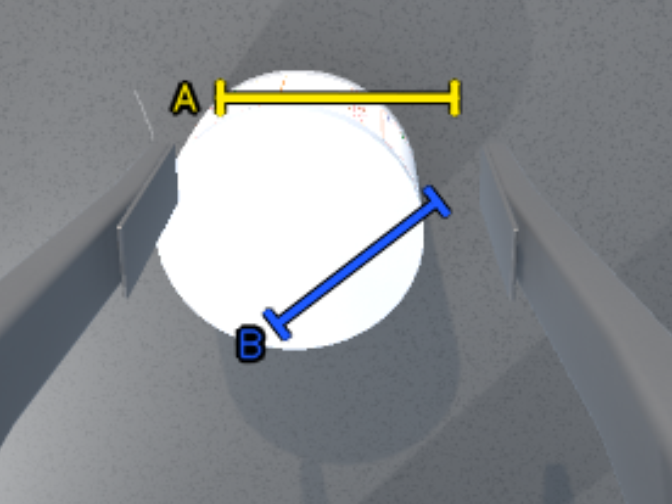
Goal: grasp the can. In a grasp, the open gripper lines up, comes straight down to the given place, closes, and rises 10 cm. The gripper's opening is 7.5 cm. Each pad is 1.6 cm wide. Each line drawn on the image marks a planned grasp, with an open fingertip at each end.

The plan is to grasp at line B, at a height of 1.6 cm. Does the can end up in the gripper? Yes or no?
No
